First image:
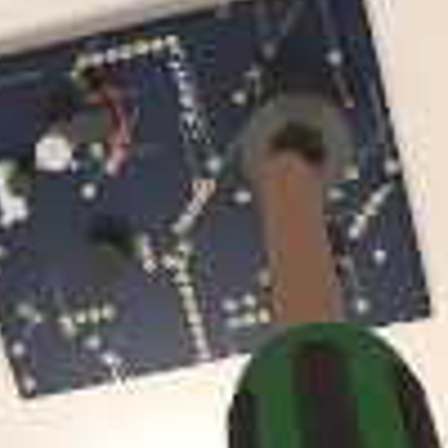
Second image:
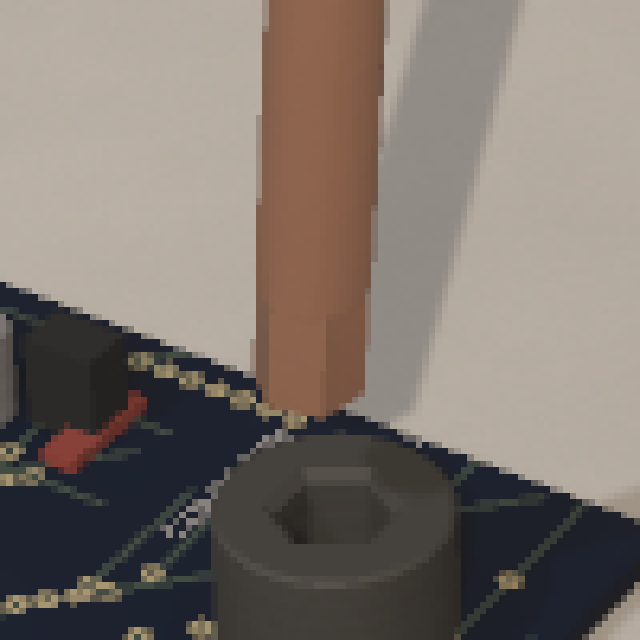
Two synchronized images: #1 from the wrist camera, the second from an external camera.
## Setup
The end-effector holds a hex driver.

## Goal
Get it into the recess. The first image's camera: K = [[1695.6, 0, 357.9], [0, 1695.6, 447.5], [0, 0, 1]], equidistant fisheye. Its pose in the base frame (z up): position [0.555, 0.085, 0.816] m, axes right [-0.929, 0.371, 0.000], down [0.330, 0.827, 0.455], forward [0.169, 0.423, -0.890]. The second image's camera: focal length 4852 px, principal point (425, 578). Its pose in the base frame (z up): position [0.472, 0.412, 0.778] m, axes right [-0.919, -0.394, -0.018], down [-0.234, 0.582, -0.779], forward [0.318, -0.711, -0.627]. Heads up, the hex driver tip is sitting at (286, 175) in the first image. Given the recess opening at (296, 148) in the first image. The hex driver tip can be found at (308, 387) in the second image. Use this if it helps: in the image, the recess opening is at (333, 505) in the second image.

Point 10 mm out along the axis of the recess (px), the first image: (294, 167)
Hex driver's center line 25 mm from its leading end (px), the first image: (295, 227)
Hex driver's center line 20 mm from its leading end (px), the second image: (318, 168)
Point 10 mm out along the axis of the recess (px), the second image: (329, 397)
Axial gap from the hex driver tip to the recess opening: 10.7 mm
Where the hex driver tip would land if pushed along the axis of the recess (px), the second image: (312, 504)
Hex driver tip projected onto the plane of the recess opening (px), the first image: (289, 154)
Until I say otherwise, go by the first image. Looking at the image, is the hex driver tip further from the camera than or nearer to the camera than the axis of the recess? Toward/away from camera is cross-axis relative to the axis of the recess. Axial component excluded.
Further
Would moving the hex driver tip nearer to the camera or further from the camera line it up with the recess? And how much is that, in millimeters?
Nearer, 1.1 mm
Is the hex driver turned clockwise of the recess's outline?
Yes.
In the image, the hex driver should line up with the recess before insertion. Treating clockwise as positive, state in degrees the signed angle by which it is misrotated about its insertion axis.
+12°
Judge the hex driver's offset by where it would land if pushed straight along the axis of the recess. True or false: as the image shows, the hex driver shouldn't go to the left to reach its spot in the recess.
True
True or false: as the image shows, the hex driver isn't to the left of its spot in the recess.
False
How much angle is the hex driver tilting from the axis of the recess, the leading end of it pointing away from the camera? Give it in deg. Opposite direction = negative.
1
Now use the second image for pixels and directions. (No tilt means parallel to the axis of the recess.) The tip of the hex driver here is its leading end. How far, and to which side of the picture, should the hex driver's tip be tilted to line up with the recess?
4° to the right
